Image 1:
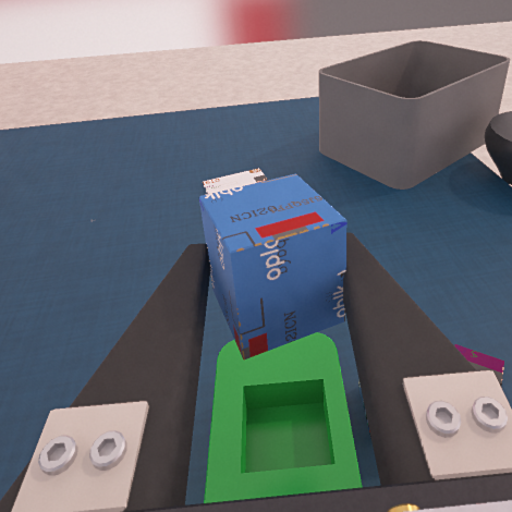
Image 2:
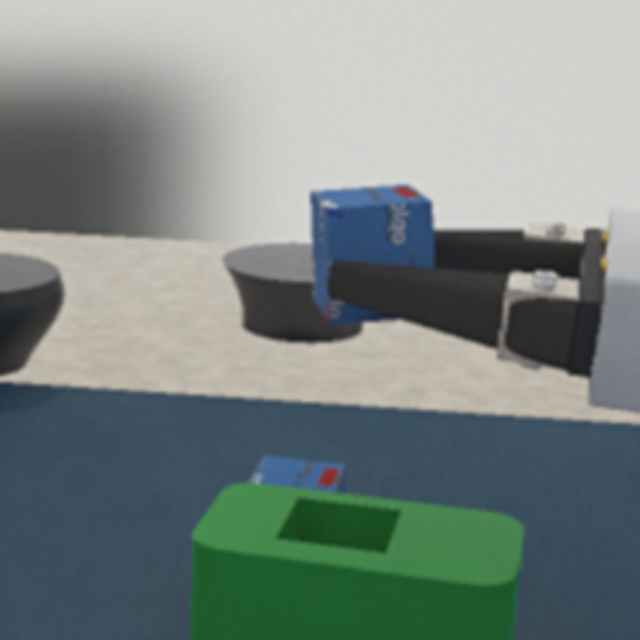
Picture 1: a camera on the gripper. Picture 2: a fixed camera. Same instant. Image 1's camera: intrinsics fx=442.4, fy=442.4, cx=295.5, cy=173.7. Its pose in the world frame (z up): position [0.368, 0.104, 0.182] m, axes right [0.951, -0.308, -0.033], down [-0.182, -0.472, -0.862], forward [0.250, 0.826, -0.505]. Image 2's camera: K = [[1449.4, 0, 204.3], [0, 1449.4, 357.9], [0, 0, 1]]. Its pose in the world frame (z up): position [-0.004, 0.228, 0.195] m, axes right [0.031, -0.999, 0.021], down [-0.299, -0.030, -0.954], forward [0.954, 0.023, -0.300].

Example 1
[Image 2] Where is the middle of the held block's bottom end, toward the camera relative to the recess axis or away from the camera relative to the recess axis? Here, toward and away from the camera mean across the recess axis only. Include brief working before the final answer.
Image 2: lower end at x=372, y=309, recess at x=340, y=524
Image 1: lower end at x=275, y=305, recess at x=285, y=421
Let g be the gap along the axis, d the offset away from image 2's camera, and s the offset to the right in image 2
s ≈ 5.8 mm
In image 2 it looks 60.1 mm out along the axis: 0.92 g + 0.4 d = 60.1
In image 1 it looks -0.2 mm across the axis (right is positive): 0.99 d + 0.13 s = -0.2
Solving: g = 65.7 mm, d = -1.0 mm
Final answer: Toward
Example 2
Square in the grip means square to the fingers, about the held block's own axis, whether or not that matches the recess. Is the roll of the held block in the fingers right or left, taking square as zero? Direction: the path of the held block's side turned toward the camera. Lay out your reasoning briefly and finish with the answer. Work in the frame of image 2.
Across its lower end, its midline runs from x=322, y=313 to x=422, y=305
Square in the fingers, that would run from x=322, y=308 to x=423, y=310
So it's rolled about 20° right
Final answer: Right
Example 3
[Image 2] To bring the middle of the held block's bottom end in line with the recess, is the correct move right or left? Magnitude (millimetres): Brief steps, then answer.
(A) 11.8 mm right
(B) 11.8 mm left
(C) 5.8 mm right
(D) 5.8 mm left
Lower end at x=372, y=309, recess at x=340, y=524
Gap along the axis ≈ 66.1 mm
Pushed straight in, it lands at x=359, y=526
Its miss has a component of 19.8 px right
Scale that way ≈ 3.43 px/mm
Offset = 19.8 / 3.43 = 5.8 mm
Final answer: D
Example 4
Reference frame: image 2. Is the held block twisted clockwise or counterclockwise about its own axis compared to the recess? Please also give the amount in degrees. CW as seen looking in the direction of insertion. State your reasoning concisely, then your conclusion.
Across its lower end, its midline runs from x=322, y=313 to x=422, y=305
Matched to the recess, that would run from x=322, y=308 to x=423, y=310
So it's rolled about 20° counterclockwise
Final answer: Counterclockwise, 20°
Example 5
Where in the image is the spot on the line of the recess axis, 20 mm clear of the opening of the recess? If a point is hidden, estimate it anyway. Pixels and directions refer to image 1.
x=282, y=388
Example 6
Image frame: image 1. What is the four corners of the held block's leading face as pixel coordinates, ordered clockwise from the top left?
x=213, y=291, x=300, y=263, x=345, y=322, x=243, y=361
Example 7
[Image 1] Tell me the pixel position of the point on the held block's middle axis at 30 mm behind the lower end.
x=268, y=213
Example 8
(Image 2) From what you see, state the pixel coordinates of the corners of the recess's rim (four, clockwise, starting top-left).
x=298, y=497, x=401, y=510, x=385, y=553, x=274, y=538
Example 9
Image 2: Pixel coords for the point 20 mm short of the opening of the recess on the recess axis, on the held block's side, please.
x=343, y=460
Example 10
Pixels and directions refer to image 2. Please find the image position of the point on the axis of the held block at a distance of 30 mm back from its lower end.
x=369, y=203
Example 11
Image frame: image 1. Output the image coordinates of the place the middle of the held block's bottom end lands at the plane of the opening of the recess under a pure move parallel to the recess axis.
x=286, y=438
